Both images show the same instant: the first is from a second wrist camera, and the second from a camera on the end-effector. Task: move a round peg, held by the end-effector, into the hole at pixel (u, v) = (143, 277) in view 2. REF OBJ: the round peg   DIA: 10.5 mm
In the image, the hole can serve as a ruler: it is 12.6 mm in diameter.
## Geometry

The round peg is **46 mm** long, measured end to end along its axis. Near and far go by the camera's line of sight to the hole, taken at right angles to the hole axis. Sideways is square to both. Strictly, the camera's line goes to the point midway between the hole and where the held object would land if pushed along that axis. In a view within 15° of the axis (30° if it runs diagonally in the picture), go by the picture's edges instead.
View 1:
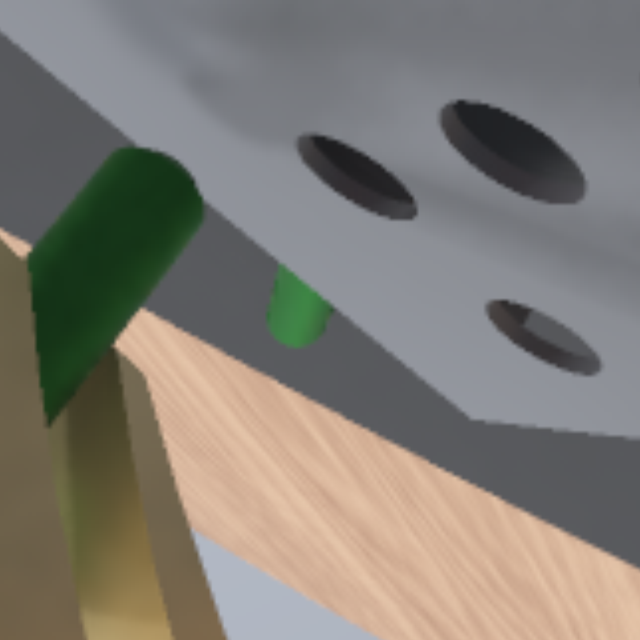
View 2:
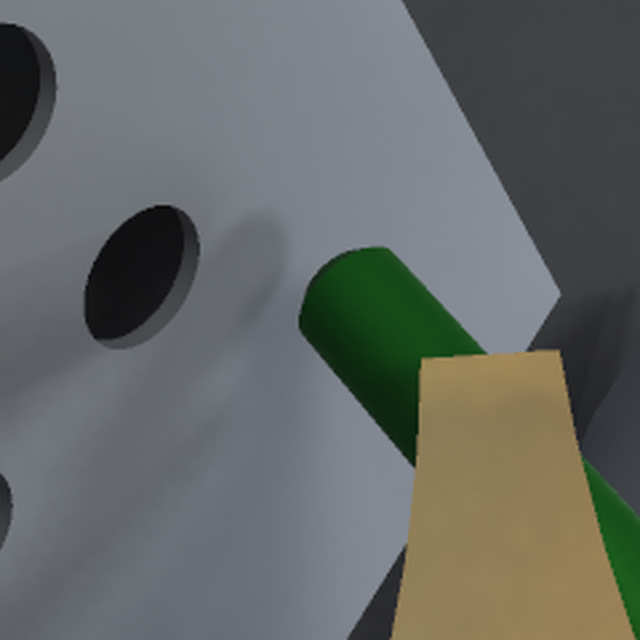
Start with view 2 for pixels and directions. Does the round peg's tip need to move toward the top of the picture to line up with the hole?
No
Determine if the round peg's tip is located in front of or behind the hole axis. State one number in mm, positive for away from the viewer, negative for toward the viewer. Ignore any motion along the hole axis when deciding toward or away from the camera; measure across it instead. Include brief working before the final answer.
View 2: tip at (337, 281), hole at (143, 277)
View 1: tip at (164, 178), hole at (355, 178)
Let g be the gap along the axis, d the offset away from view 2's camera, and s the offset downward in view 2
s ≈ -7.1 mm
In view 2 it looks 14.8 mm out along the axis: 0.77 g + 0.64 d + 0.02 s = 14.8
In view 1 it looks -14.4 mm across the axis (right is positive): -0.99 d + 0.13 s = -14.4
Solving: g = 8.1 mm, d = 13.6 mm
So: +13.6
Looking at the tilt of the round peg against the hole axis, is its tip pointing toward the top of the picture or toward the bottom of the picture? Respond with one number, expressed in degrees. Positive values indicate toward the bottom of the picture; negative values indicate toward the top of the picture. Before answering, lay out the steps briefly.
Tip at (337, 281)
30 mm back along its center line: (565, 539)
If it were straight, that would be at (631, 427)
The difference has a component of 130.7 px toward the bottom of the picture
At about 13.52 px/mm, that's 130.7 / 13.52 = 9.7 mm
Its back end leans asin(9.7 / 30) = 19° that way, so its tip points toward the top of the picture
So: -19
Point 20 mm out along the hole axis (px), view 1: (229, 367)
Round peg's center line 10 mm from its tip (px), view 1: (105, 254)
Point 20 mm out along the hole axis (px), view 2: (323, 375)
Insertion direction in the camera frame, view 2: [-0.77, -0.27, 0.58]
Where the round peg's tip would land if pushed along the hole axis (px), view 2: (270, 247)
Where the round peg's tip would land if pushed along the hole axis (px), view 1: (214, 108)
